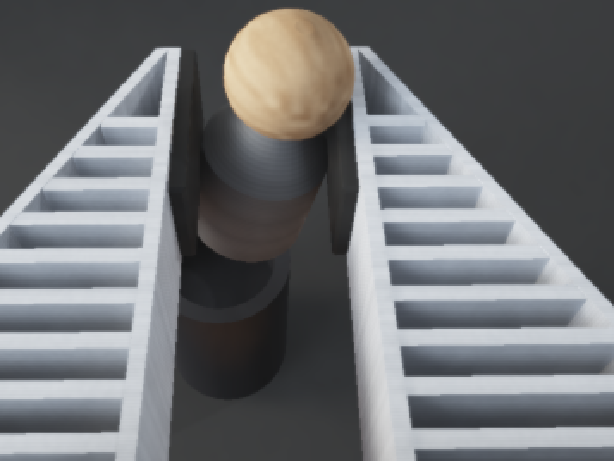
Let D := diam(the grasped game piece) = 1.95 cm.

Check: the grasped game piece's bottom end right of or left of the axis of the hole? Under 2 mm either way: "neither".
Right
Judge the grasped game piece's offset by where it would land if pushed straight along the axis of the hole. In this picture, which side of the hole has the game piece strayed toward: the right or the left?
It has strayed toward the right.
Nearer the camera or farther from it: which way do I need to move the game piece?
Nearer the camera.
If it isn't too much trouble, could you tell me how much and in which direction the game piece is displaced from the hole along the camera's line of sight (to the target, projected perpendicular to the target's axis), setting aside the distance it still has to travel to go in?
2 mm away from the camera
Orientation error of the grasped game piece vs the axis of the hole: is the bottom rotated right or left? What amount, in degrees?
Left, 11.0 degrees
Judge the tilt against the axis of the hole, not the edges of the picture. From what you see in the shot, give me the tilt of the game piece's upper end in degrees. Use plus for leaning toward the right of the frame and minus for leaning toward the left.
11.0°
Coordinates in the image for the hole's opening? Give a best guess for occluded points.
(220, 258)
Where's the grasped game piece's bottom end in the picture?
(246, 212)
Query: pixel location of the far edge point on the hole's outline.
(217, 212)
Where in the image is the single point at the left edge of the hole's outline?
(165, 262)
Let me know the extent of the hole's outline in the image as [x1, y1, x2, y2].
[165, 212, 274, 308]
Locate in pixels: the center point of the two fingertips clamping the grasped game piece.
(263, 87)
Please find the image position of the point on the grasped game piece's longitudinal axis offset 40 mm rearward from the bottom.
(299, 44)
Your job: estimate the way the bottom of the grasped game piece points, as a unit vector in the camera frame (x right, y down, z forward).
[-0.20, 0.60, 0.78]
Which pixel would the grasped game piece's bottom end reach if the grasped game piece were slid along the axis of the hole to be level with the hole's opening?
(247, 246)
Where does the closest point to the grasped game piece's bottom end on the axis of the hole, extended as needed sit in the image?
(217, 224)
